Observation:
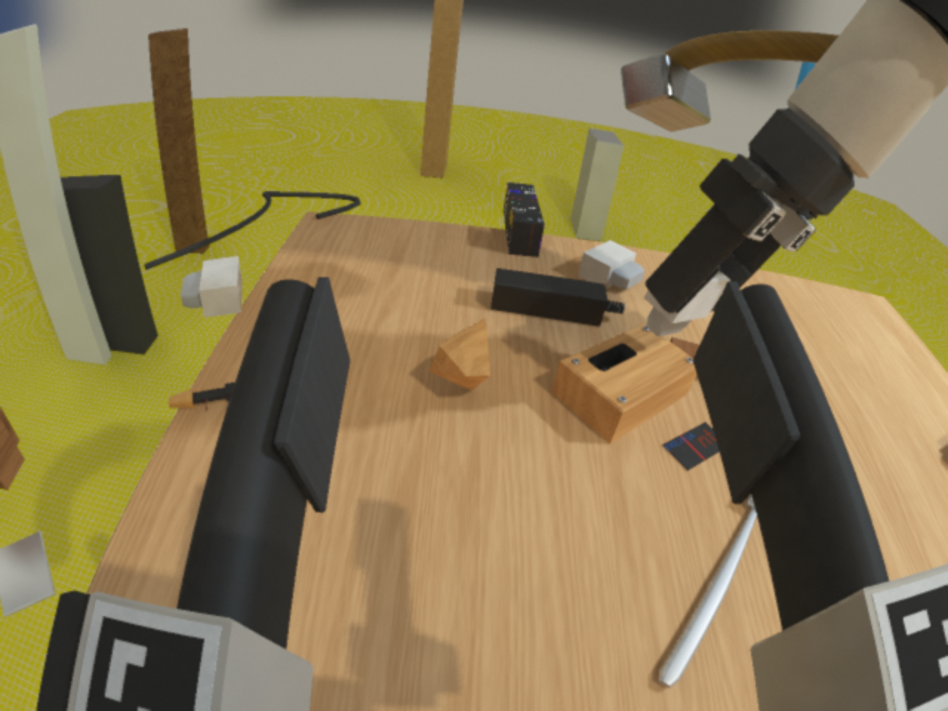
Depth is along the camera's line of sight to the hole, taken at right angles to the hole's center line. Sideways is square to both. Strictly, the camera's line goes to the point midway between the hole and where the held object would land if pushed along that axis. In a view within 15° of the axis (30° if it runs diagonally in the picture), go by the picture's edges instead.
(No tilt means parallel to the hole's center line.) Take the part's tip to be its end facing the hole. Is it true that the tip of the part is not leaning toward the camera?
No

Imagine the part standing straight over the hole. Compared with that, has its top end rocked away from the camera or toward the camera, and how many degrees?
Away from the camera, 7 degrees.

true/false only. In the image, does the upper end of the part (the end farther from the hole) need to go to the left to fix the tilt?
true

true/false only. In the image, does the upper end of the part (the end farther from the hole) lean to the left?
false

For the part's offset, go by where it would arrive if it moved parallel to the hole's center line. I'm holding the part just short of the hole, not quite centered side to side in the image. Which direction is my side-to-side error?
Rightward.

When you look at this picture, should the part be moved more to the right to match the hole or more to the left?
left

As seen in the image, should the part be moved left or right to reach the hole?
Left
